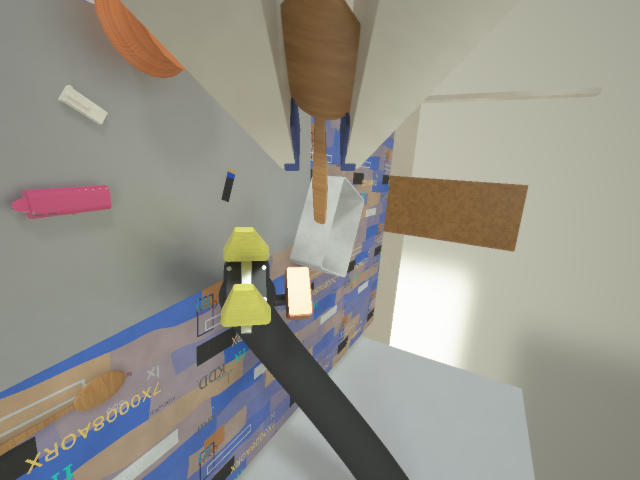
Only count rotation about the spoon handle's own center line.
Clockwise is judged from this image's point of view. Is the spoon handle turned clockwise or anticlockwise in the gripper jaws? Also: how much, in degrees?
18.3° clockwise
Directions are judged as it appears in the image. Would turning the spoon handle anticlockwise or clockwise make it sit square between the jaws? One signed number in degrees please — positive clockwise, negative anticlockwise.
-18.3
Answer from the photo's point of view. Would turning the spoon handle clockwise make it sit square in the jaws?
No
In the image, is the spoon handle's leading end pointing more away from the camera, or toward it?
Away
